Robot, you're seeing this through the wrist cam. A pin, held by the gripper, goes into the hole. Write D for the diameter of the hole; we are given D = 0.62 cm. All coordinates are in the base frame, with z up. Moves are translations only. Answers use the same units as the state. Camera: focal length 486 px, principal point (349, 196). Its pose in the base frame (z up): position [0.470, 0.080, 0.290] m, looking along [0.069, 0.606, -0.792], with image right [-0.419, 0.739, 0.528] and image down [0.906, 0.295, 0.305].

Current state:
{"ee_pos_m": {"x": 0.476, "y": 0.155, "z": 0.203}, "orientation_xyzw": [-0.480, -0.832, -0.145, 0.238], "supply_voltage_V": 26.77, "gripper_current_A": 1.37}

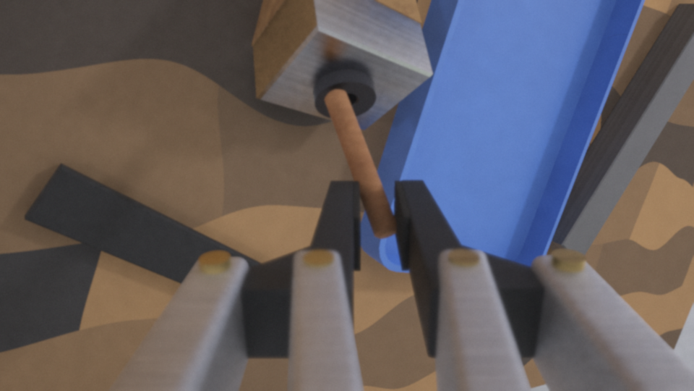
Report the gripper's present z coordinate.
0.203
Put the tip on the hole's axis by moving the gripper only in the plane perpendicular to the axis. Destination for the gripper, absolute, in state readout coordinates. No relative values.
{"x": 0.477, "y": 0.161, "z": 0.201}
